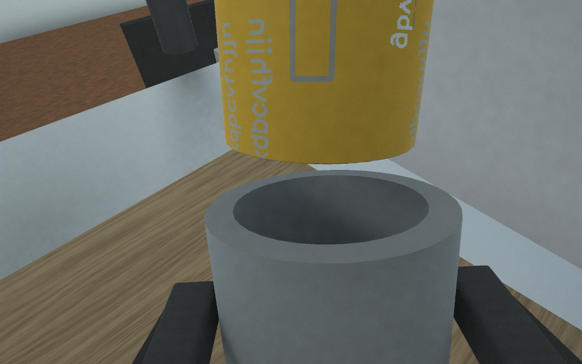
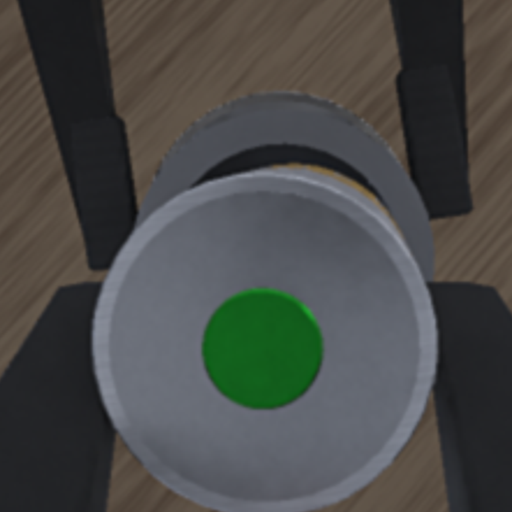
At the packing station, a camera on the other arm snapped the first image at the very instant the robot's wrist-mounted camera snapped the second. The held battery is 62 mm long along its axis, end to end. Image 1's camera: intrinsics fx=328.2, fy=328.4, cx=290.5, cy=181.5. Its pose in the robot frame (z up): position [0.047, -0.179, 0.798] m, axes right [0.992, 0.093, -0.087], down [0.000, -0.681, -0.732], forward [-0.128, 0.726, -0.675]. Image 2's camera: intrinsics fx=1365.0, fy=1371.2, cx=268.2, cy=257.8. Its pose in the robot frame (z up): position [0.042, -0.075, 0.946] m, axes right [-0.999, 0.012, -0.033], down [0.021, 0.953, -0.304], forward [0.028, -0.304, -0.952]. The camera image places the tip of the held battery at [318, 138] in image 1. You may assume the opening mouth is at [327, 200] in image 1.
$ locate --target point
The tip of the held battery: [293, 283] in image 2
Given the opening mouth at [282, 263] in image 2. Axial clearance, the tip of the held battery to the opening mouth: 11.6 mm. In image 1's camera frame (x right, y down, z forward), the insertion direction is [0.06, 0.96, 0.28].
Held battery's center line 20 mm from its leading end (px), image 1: [321, 14]
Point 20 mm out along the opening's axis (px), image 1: [323, 89]
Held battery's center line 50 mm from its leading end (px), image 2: [270, 332]
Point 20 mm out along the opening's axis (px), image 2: [284, 285]
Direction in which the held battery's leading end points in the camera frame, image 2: [0.06, -0.08, 0.99]
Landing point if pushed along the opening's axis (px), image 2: [291, 270]
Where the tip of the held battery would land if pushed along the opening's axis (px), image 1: [320, 198]
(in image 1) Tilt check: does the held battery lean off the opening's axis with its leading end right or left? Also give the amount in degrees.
Left, 3°
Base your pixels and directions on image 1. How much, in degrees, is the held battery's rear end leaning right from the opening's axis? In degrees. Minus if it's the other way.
3
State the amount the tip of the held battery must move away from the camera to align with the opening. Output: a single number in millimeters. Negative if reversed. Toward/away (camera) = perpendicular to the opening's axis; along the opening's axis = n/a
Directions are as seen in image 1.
-1.2
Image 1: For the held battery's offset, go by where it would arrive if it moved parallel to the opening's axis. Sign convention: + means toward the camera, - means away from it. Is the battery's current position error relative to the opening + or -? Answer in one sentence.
The error is -.
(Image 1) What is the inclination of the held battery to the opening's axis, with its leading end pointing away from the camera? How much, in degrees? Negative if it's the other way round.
4
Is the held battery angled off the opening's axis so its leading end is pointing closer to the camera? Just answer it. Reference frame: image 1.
No
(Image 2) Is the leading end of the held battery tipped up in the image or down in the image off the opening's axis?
Down
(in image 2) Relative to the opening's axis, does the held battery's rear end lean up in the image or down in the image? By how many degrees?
Up, 4°
